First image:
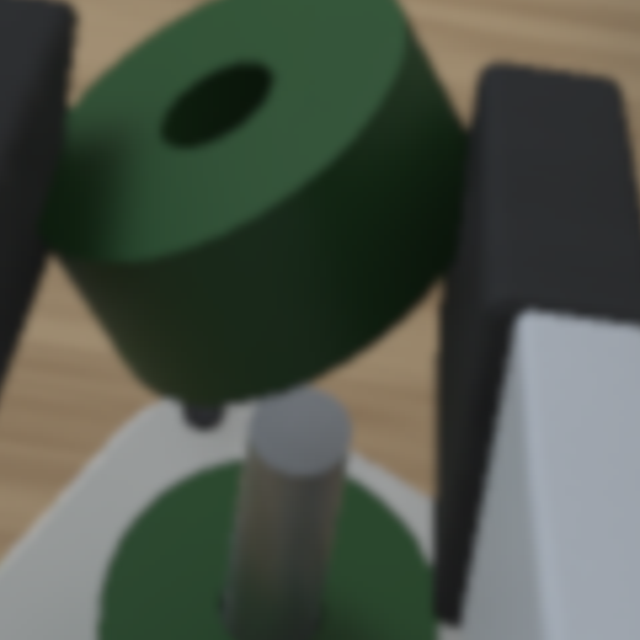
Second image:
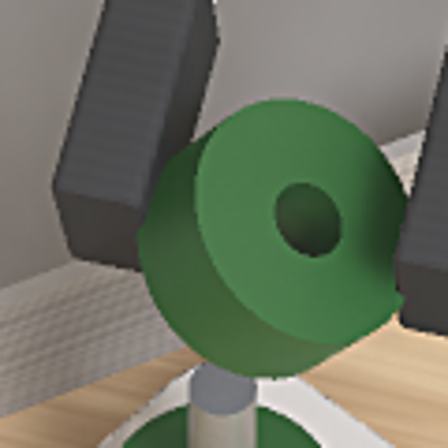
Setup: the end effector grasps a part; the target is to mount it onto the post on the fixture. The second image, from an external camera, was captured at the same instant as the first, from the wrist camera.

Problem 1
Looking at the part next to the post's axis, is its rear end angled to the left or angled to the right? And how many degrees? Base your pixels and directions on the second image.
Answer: right, 30 degrees
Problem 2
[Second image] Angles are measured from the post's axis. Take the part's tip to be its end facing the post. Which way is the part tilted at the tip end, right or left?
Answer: Left
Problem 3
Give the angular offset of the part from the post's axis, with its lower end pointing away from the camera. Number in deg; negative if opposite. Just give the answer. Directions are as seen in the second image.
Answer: +15
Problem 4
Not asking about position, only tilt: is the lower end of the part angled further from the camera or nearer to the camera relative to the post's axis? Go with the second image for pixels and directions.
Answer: further
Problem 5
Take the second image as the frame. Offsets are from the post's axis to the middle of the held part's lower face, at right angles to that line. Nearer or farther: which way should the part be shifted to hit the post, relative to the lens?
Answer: Nearer
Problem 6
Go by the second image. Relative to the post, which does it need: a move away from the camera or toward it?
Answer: toward
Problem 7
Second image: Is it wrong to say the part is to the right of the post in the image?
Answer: No
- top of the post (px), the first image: [300, 429]
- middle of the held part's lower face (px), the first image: [301, 245]
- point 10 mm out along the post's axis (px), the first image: [315, 337]
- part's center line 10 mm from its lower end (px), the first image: [235, 134]
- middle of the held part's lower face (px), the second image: [246, 259]
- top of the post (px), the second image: [222, 387]
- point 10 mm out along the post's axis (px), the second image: [222, 334]
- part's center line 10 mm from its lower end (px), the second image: [295, 228]
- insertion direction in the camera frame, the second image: [-0.03, 0.62, 0.78]
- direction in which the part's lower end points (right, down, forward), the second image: [-0.53, 0.35, 0.78]
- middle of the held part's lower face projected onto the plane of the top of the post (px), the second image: [244, 376]
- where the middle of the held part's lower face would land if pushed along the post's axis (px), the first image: [269, 450]
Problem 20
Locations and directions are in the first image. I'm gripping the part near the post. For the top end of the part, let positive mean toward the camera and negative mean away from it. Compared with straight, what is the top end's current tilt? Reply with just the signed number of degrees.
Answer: -5
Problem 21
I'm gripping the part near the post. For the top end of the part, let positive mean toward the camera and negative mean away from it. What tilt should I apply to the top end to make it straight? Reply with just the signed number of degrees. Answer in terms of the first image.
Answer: 5
